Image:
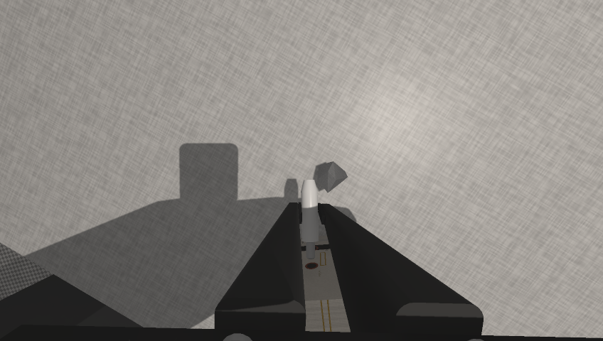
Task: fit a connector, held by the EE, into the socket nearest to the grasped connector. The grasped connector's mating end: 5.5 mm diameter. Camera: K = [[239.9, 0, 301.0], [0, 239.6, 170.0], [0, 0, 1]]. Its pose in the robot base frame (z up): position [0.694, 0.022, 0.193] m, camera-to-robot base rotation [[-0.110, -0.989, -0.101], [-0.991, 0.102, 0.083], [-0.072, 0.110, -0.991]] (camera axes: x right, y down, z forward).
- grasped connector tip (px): (310, 258)
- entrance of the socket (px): (311, 265)
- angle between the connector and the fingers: 100 degrees
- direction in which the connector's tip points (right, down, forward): [0.02, 1.00, -0.06]
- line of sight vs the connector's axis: 73 degrees
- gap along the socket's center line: 4.9 mm
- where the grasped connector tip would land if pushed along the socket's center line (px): (311, 265)
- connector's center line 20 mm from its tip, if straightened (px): (307, 227)
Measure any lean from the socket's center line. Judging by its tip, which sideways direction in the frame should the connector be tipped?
Right
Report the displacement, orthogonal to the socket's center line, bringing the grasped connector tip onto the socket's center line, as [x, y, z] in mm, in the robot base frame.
[0.0, -0.1, 0.0]
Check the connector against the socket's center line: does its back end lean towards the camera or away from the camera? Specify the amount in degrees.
away, 9 degrees
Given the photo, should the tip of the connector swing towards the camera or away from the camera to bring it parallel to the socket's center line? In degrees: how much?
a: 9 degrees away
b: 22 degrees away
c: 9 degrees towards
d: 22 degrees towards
a
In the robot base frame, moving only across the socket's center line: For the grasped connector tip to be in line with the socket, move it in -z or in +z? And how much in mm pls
0.0 mm
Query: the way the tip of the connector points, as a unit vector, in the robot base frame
[-0.98, 0.08, 0.17]
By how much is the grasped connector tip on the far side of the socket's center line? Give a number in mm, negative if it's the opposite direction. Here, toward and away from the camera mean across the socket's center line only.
0.0
